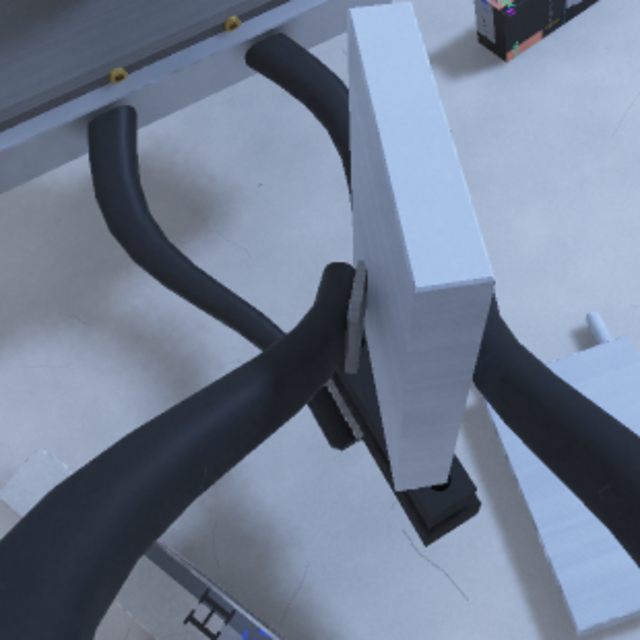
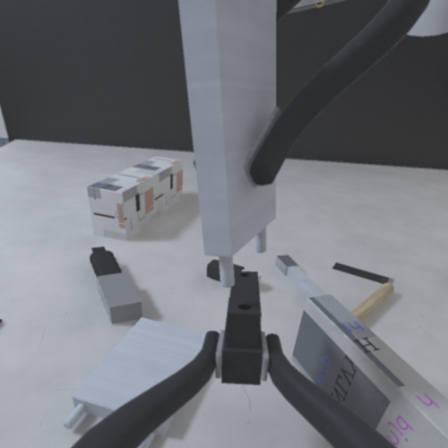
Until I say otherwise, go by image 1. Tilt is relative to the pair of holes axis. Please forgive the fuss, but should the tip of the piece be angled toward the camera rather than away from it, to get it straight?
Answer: No
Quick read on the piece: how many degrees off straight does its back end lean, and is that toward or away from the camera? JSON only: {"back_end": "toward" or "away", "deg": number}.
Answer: {"back_end": "away", "deg": 7}
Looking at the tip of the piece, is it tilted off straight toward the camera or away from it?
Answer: Toward
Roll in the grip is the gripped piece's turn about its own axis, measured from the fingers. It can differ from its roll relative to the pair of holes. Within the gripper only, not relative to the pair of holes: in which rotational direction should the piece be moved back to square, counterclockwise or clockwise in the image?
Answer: Clockwise
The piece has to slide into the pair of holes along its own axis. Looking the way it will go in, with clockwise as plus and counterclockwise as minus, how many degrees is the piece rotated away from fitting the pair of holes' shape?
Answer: +21°
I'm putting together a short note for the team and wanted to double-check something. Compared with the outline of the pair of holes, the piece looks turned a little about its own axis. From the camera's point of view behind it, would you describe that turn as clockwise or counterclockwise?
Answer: Clockwise
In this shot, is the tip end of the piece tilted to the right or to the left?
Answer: It's tilted to the left.
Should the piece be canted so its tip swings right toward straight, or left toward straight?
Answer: Right
